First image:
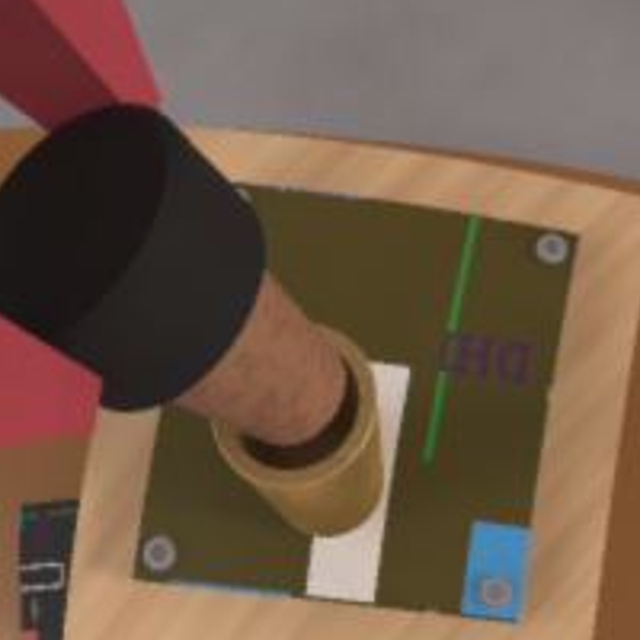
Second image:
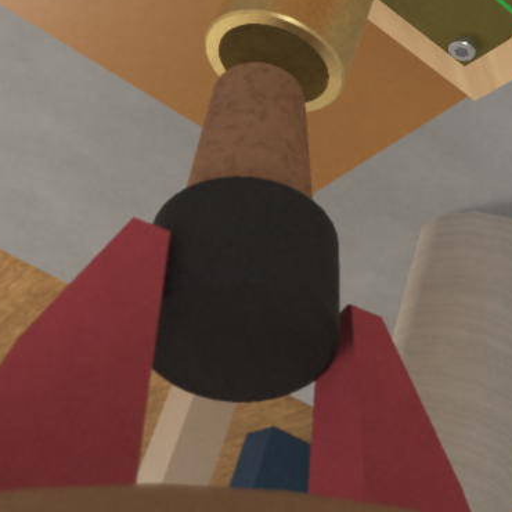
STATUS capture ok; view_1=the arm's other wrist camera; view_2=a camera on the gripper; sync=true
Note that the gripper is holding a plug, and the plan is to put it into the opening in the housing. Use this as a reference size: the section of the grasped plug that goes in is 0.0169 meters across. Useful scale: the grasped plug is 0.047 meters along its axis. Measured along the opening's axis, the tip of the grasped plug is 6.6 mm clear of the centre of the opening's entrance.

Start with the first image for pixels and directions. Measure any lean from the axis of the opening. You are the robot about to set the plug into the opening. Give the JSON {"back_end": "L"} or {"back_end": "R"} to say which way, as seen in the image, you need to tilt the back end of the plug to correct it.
{"back_end": "R"}
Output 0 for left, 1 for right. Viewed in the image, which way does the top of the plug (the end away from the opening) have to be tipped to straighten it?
1
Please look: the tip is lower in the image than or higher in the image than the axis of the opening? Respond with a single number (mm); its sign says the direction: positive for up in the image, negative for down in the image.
0
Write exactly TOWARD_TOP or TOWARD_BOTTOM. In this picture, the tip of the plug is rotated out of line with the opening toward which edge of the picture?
TOWARD_BOTTOM
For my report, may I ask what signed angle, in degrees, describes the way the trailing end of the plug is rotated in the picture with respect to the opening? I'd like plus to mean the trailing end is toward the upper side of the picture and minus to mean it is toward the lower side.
+6°
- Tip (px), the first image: (293, 390)
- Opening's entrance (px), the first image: (293, 403)
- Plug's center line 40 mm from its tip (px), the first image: (102, 252)
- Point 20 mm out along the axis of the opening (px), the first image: (274, 361)
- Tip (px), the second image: (258, 101)
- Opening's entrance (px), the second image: (273, 65)
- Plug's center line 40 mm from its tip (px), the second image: (239, 303)
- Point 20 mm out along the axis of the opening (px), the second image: (231, 171)
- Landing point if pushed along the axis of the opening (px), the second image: (271, 68)
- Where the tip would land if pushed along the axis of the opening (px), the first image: (299, 402)
